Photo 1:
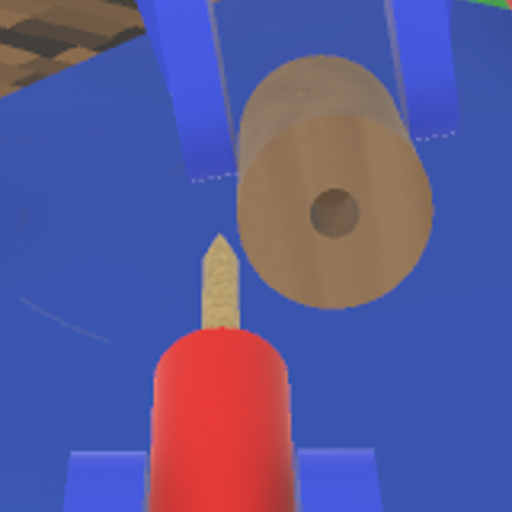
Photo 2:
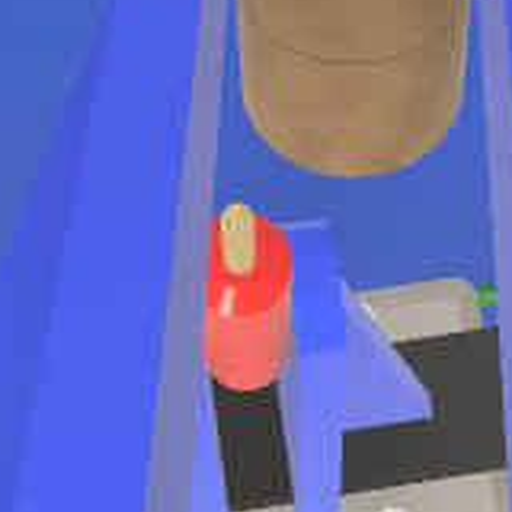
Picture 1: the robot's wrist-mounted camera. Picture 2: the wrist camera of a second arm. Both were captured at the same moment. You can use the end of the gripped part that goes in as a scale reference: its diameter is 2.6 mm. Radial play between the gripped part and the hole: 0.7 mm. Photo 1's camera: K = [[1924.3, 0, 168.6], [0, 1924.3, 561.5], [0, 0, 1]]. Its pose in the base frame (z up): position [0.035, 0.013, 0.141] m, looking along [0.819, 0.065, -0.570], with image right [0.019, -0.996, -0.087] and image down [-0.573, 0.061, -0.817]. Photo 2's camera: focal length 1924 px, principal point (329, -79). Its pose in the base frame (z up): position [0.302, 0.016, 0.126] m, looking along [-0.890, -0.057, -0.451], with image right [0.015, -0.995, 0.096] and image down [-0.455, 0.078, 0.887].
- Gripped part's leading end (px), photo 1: (220, 236)
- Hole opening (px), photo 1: (334, 213)
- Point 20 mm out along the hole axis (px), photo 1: (346, 273)
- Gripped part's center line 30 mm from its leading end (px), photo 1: (222, 484)
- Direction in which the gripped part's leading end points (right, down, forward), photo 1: [0.02, -0.64, 0.77]
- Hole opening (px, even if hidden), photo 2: (352, 83)
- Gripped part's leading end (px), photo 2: (236, 207)
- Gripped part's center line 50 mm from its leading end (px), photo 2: (244, 332)
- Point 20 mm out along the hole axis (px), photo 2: (351, 230)
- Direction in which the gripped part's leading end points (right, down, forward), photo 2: [0.03, -0.38, -0.92]
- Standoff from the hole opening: 0.0125 m
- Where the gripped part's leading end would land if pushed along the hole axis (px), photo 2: (228, 112)
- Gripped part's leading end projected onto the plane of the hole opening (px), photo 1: (222, 201)
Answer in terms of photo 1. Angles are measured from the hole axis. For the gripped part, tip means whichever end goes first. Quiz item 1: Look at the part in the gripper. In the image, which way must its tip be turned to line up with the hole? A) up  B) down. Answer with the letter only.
B
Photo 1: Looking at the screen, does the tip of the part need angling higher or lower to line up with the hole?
Lower
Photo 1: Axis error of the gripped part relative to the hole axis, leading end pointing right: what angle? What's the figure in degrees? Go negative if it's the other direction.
-1.1
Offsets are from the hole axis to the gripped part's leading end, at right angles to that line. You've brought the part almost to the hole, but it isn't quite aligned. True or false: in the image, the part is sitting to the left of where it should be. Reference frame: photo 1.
True
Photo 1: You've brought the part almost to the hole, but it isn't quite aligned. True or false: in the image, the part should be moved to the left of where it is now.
False
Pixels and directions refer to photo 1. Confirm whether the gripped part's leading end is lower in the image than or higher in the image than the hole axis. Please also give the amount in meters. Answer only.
Higher, 0.0009 m
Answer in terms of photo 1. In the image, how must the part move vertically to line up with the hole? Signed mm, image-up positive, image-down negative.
-0.9 mm
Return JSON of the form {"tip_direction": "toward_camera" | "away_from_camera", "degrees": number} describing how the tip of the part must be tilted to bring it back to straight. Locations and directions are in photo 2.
{"tip_direction": "away_from_camera", "degrees": 17.4}
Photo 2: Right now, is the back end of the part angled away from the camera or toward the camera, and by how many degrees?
Away from the camera, 17.4 degrees
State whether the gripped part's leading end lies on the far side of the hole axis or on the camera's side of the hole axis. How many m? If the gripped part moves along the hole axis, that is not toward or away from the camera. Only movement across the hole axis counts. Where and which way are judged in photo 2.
Camera's side, 0.0021 m
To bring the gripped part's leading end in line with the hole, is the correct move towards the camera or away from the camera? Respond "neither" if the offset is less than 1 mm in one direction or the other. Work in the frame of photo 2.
Away
